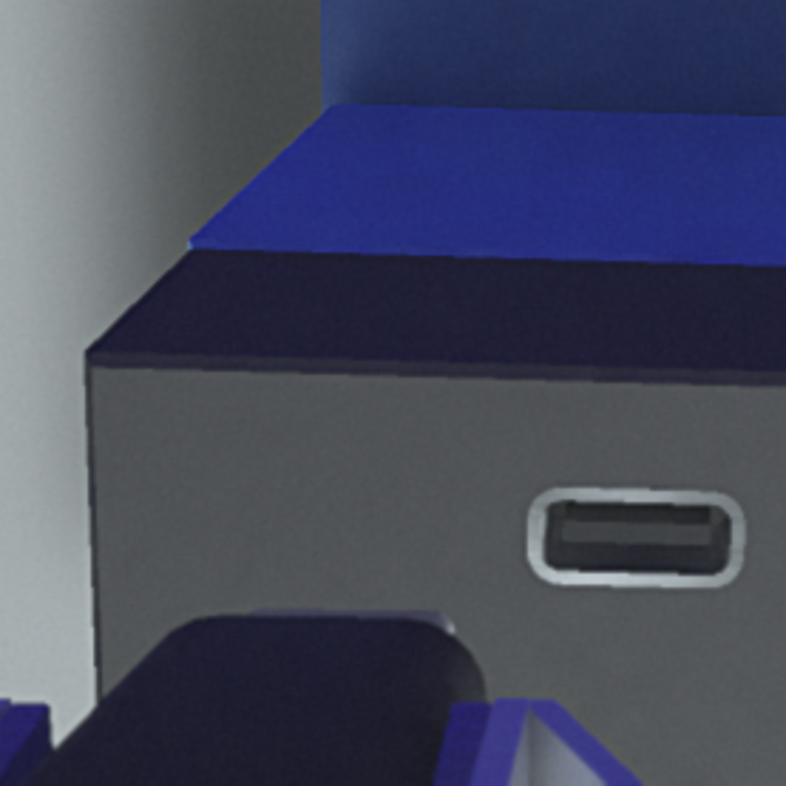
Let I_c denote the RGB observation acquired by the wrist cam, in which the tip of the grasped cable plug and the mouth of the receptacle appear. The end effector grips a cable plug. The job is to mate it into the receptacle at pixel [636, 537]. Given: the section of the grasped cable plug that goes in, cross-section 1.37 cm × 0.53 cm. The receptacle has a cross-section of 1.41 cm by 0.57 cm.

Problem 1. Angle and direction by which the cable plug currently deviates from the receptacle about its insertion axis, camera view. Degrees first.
1.7° counterclockwise
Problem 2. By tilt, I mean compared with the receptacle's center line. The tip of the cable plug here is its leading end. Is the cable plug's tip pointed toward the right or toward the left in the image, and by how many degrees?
Toward the right, 3.9°
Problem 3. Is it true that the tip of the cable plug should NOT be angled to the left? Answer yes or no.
no
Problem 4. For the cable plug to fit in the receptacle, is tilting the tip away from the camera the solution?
No
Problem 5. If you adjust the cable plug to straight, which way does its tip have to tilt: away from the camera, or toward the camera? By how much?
Toward the camera, 8.2 degrees
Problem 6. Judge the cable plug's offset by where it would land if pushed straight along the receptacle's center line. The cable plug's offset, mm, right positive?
-17 mm
